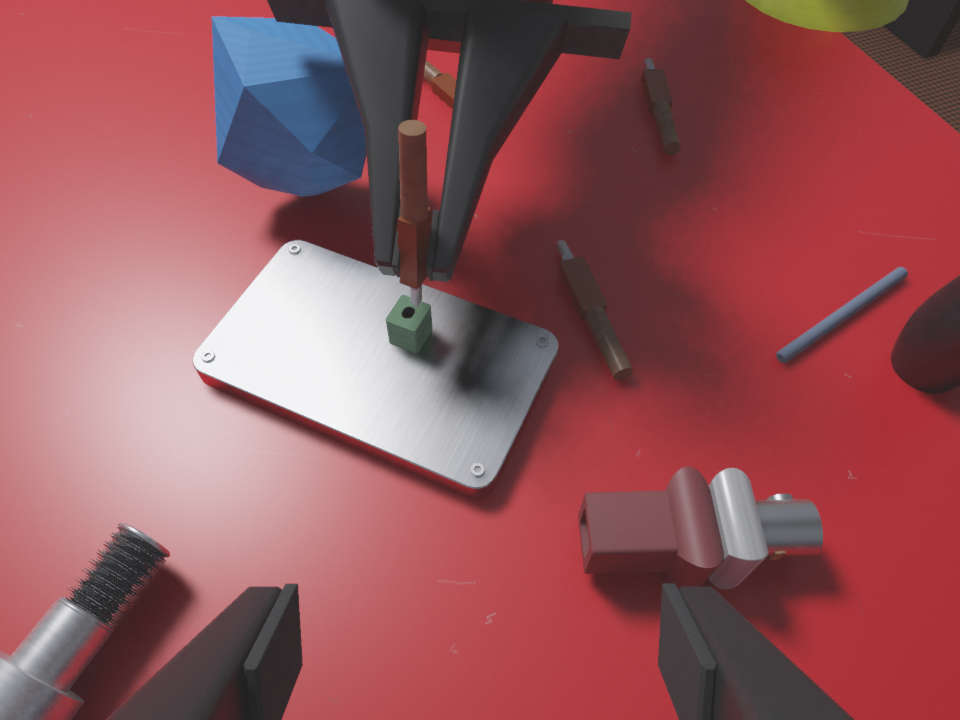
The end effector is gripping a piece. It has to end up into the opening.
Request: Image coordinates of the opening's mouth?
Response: (408, 312)
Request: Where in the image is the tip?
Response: (416, 303)
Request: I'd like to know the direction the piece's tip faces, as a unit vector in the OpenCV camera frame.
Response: [-0.05, 0.64, 0.77]
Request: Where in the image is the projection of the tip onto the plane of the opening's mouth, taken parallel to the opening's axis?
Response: (418, 317)
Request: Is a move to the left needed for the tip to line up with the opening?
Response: yes
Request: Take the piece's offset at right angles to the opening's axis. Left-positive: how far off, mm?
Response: -2.8 mm
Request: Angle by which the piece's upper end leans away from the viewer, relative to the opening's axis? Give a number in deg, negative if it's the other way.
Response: 5
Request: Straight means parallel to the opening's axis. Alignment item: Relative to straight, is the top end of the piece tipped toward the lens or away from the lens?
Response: The top end is tipped 5° away from the lens.
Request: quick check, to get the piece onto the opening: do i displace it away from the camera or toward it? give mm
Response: away from the camera, 2.4 mm
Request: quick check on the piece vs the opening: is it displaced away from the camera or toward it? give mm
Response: toward the camera, 2.4 mm
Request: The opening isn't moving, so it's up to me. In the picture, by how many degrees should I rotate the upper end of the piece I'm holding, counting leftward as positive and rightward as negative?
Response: 3°
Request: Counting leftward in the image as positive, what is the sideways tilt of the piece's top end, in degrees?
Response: -3°
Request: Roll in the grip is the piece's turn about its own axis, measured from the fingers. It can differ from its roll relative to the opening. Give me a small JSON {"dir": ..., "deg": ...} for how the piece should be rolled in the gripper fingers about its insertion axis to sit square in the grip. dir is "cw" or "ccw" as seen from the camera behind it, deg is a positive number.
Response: {"dir": "ccw", "deg": 19}
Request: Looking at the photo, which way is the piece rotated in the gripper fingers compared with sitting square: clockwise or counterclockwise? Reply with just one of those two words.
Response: clockwise
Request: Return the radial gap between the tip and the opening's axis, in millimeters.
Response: 3.7 mm
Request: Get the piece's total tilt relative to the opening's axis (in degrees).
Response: 6 degrees
